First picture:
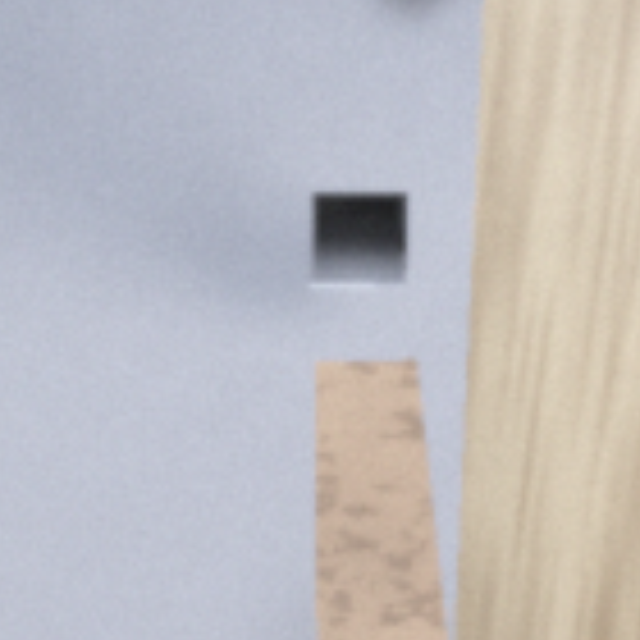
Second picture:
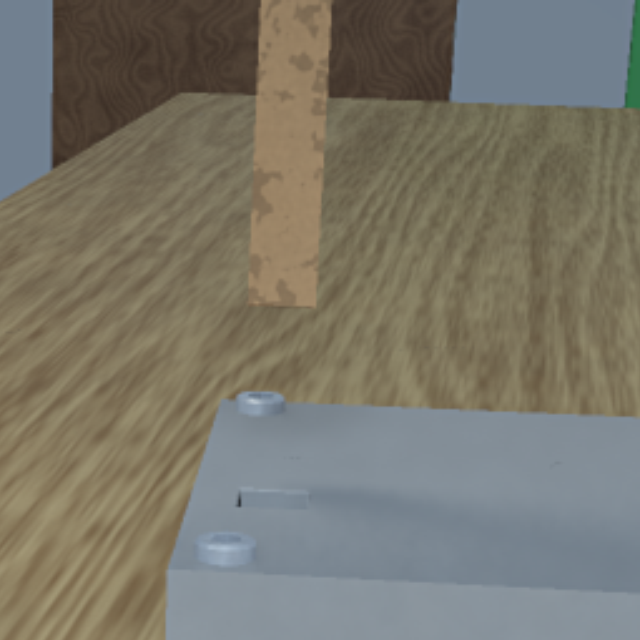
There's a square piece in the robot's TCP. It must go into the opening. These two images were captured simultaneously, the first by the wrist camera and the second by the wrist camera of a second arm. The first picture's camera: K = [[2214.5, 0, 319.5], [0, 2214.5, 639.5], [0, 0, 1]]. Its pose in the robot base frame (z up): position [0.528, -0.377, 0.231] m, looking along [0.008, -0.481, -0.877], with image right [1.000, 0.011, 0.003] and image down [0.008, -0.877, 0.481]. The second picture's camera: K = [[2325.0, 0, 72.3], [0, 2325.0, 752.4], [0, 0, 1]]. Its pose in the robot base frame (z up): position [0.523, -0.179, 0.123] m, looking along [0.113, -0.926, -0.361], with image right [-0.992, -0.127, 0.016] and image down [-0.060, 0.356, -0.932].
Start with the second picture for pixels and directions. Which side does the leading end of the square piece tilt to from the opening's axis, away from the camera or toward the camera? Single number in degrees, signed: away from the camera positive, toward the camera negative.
0

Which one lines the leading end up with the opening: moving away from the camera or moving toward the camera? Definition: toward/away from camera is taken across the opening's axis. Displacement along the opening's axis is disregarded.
Toward

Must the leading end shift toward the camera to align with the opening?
Yes
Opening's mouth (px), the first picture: x=359, y=240
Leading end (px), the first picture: x=366, y=406
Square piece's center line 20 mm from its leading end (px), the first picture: x=372, y=521
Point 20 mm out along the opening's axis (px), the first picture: x=364, y=327
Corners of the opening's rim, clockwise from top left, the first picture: x=312, y=194, x=407, y=195, x=404, y=285, x=311, y=284
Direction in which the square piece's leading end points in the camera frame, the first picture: [0.00, -0.48, 0.88]
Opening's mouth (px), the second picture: x=273, y=498
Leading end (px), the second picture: x=282, y=301
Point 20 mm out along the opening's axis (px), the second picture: x=281, y=322
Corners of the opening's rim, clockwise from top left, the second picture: x=241, y=488, x=308, y=491, x=306, y=509, x=236, y=506
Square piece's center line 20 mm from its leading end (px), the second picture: x=291, y=117
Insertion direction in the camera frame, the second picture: [-0.02, 0.93, 0.36]
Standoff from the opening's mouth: 21.3 mm
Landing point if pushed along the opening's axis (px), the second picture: x=273, y=485
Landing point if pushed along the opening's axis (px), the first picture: x=360, y=307
